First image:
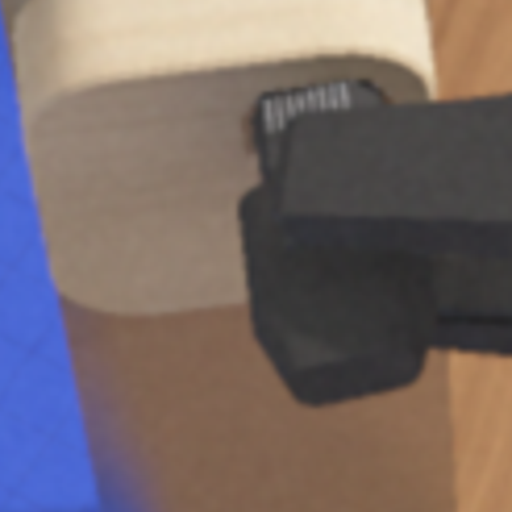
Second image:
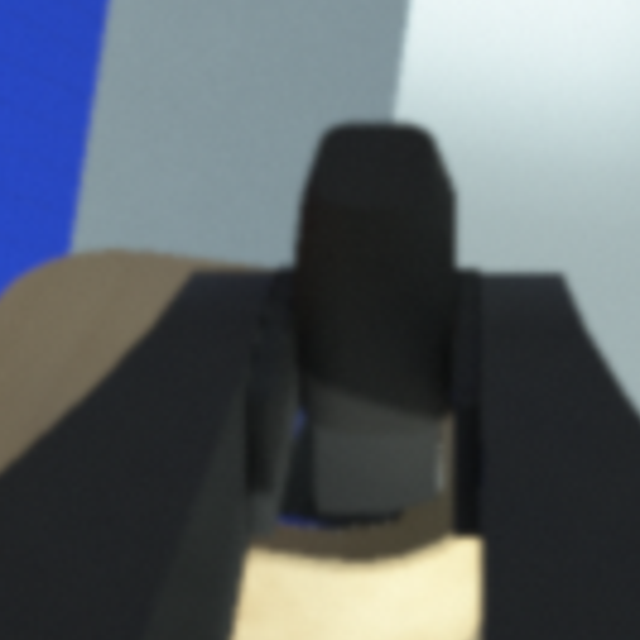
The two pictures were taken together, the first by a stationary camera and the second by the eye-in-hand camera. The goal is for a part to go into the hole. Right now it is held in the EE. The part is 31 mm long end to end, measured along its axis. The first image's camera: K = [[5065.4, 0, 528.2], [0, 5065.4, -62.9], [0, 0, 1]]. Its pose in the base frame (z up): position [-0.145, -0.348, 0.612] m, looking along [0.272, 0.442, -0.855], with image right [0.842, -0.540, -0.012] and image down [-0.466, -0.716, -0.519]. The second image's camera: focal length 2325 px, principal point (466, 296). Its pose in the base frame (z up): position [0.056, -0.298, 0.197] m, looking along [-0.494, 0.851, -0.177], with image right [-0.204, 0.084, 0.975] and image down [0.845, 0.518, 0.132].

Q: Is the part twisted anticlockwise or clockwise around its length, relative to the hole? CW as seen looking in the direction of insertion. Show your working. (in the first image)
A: Across its tip, its midline runs from (255, 125) to (379, 95)
Matched to the hole, that would run from (253, 118) to (381, 102)
So it's rolled about 12° anticlockwise
So: anticlockwise

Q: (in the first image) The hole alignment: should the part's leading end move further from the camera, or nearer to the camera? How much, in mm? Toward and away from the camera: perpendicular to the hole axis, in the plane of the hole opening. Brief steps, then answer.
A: The first image: tip at (317, 110), hole at (318, 115)
The second image: tip at (380, 466), hole at (342, 472)
Let g be the gap along the axis, d the offset away from the first image's camera, and s the offset to the right in the first image
s ≈ 0.0 mm
In the first image it looks -0.5 mm out along the axis: 0.87 g + 0.49 d = -0.5
In the second image it looks 3.3 mm across the axis (right is positive): -0.97 d - 0.26 s = 3.3
Solving: g = 1.3 mm, d = -3.4 mm
So: further, 3.4 mm

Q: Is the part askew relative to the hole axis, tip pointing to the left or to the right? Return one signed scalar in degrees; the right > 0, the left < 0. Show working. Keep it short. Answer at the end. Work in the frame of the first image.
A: Tip at (317, 110)
30 mm back along its center line: (351, 369)
If it were straight, that would be at (351, 369)
The difference has a component of 0.0 px to the right
At about 9.99 px/mm, that's 0.0 / 9.99 = 0.0 mm
Its tail end leans asin(0.0 / 30) = 0° that way
So: 0
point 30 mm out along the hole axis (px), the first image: (352, 372)
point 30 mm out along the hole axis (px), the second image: (335, 183)
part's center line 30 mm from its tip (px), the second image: (376, 174)
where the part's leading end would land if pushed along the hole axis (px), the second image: (380, 477)
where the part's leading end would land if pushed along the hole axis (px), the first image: (315, 99)

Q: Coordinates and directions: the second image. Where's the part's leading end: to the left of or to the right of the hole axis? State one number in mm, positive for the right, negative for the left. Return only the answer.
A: 3.3

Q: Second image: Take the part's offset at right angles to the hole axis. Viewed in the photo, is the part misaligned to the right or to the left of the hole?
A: Right
